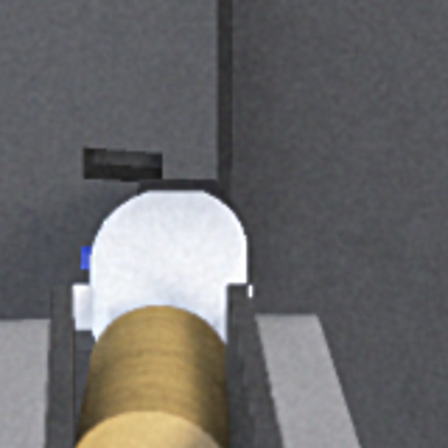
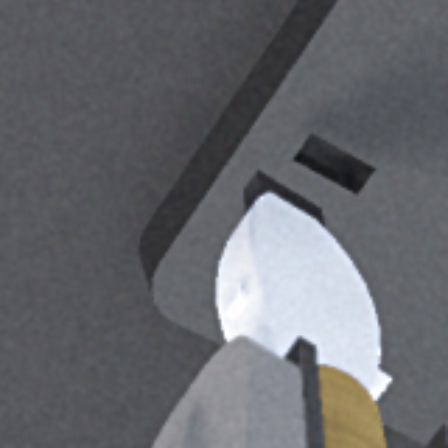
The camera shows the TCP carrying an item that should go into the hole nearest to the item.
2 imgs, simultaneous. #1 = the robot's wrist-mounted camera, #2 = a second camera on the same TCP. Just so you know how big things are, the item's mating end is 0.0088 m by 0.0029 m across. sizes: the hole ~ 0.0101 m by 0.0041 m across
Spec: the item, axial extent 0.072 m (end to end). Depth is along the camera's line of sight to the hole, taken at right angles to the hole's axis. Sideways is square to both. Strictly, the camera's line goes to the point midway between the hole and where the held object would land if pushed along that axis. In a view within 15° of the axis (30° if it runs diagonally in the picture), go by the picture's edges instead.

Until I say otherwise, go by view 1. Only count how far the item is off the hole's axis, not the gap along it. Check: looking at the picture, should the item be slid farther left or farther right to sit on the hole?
Farther left
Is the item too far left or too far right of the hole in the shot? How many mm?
Right, 10.0 mm
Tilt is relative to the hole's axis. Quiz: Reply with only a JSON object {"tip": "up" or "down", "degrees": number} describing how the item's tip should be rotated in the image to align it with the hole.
{"tip": "up", "degrees": 3.5}
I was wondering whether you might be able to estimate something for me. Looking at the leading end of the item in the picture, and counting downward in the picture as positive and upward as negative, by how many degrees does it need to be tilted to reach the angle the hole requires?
-3.5°
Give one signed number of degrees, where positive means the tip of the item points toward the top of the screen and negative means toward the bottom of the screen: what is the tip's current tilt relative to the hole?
-3.5
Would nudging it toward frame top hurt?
Yes
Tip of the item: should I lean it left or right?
Right.
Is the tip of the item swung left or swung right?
It's swung left.
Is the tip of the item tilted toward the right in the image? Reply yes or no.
no
